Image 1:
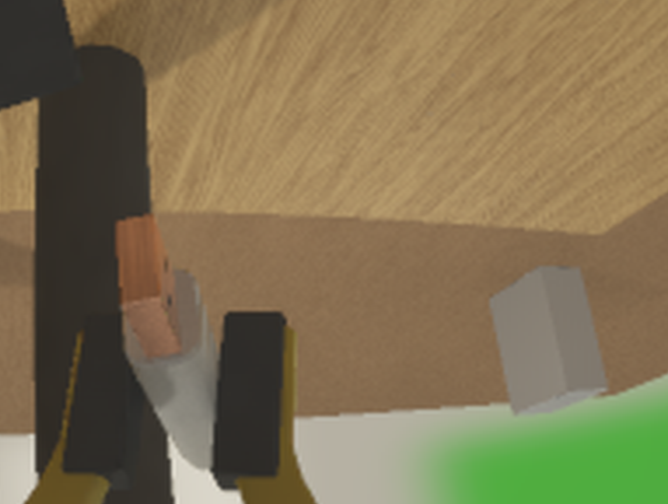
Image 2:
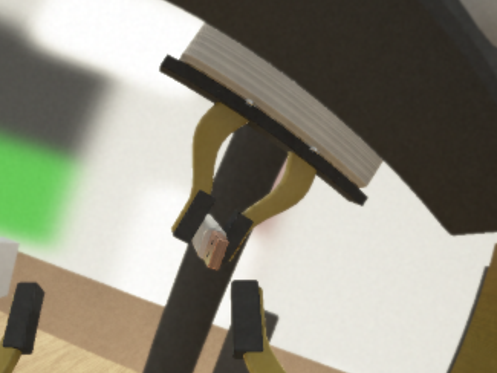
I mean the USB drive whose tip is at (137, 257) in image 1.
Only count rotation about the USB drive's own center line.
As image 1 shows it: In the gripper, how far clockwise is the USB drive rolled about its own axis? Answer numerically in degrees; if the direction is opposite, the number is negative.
-12

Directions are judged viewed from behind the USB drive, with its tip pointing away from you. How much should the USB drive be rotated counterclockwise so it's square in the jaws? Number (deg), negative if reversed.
+12

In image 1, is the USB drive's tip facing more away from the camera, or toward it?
toward

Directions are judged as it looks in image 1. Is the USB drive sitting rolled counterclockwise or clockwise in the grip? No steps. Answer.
counterclockwise
